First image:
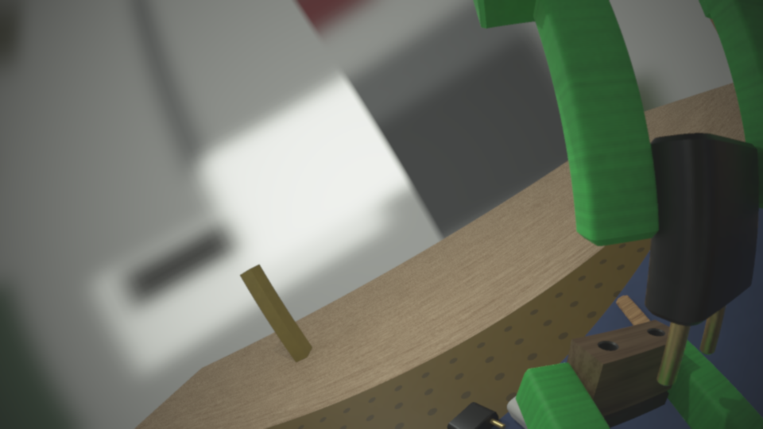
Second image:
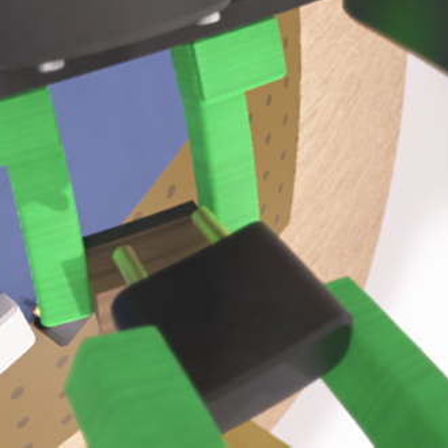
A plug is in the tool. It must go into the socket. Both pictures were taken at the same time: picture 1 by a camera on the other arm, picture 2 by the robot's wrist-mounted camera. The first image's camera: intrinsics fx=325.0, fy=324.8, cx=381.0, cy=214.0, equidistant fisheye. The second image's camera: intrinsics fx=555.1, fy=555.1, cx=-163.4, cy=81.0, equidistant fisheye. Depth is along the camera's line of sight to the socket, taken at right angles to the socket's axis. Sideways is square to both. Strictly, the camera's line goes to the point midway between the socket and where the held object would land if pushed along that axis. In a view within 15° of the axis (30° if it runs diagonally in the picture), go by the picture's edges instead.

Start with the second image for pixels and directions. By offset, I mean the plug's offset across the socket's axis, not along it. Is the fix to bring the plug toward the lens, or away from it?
Away from the lens, 18.7 mm.
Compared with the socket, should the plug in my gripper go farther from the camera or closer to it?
It should go farther from the camera.
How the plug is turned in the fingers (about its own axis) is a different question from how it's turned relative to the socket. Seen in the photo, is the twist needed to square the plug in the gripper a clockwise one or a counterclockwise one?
It's a clockwise twist.
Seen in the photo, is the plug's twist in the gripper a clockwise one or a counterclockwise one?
It's a counterclockwise twist.
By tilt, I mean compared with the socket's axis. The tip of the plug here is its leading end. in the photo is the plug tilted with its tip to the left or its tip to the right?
left
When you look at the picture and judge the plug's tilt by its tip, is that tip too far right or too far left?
The tip is too far left.
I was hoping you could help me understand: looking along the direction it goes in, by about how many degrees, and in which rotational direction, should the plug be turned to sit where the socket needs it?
6° clockwise
